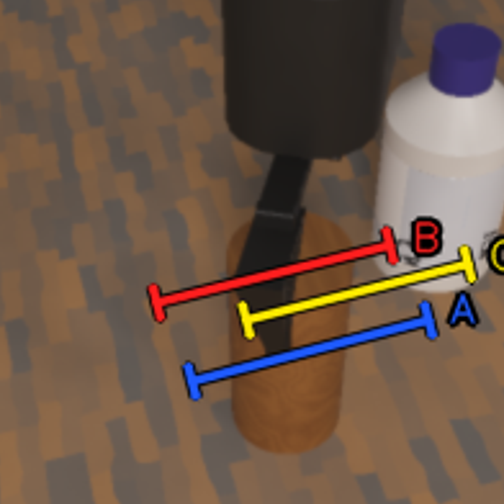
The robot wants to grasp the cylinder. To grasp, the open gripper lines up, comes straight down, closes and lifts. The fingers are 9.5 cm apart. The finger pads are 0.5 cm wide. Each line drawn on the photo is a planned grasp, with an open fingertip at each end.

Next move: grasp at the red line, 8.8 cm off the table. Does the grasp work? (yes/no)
yes
